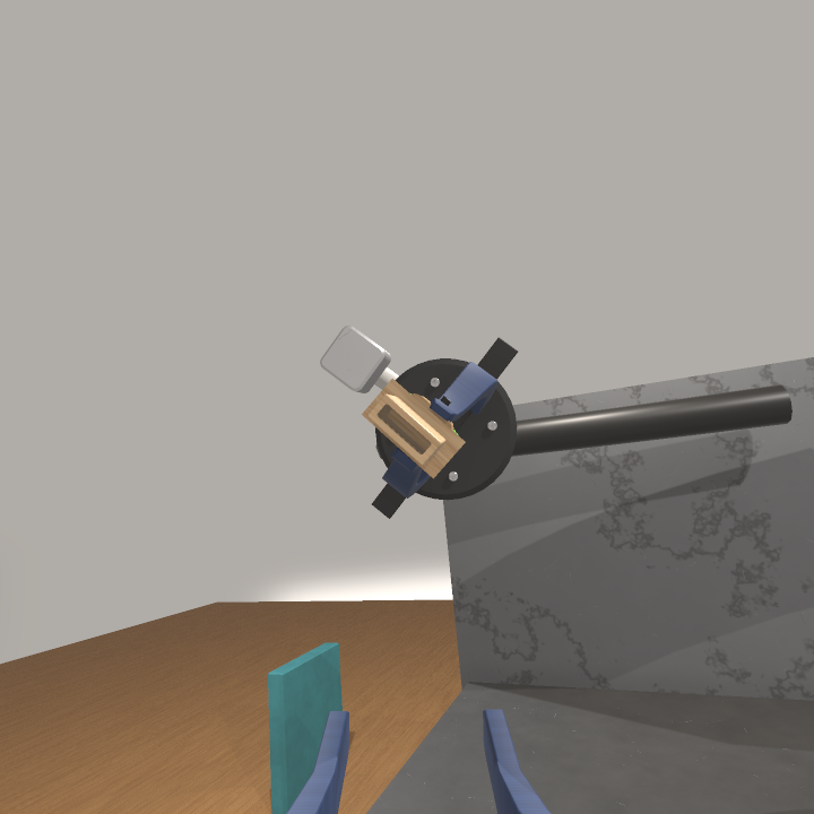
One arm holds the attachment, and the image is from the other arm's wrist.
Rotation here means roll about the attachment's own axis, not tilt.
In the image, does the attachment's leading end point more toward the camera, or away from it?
Toward
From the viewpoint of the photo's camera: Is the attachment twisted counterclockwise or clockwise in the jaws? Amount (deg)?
Clockwise, 4°
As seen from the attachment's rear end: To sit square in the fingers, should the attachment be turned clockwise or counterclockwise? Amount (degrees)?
Clockwise, 4°
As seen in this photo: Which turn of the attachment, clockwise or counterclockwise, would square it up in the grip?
Counterclockwise
